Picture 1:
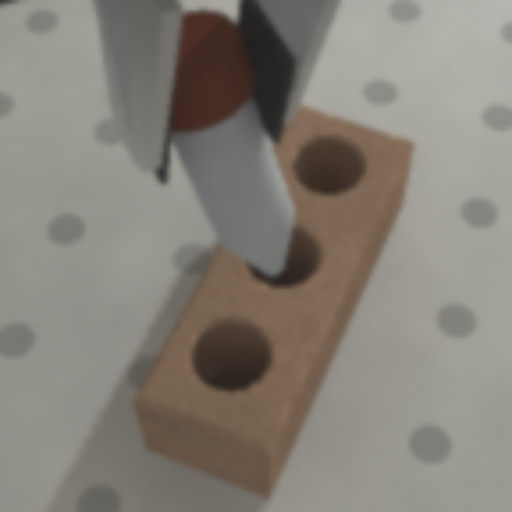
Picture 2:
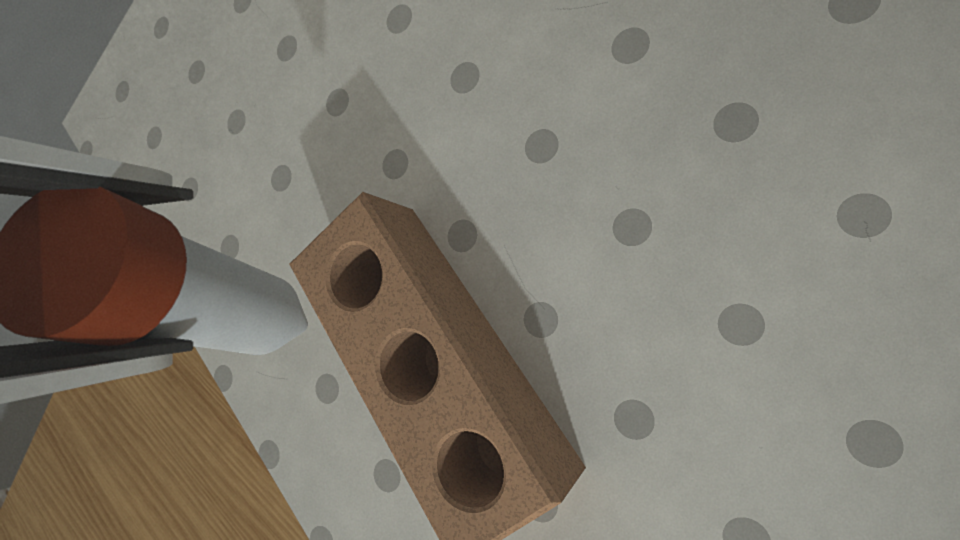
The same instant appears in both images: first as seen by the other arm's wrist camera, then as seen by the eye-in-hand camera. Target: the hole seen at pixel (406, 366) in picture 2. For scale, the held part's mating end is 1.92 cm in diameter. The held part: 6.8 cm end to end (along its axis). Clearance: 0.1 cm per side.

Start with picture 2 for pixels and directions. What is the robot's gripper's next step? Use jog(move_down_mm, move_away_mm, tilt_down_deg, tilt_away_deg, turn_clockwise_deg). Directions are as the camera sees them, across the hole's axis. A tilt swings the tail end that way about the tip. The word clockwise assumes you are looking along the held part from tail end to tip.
jog(15.1, -16.0, 8, 15, 0)
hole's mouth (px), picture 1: [281, 254]
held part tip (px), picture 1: [274, 267]
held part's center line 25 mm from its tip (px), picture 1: [245, 198]
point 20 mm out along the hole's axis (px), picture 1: [282, 211]
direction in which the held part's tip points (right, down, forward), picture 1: [0.26, 0.57, 0.78]
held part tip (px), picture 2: [299, 324]
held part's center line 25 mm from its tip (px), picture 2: [242, 308]
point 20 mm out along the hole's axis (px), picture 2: [366, 374]
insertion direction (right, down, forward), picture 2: [0.40, 0.07, 0.91]
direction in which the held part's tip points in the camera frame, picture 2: [0.16, 0.25, 0.95]
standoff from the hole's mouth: 26 mm
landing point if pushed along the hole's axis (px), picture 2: [360, 322]
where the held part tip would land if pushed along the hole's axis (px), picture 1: [273, 321]
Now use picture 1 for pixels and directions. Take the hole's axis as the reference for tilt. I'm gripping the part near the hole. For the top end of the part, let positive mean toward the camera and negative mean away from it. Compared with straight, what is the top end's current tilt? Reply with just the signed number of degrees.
-6.8
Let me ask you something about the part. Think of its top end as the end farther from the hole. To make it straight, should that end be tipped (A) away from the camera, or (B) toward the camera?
B
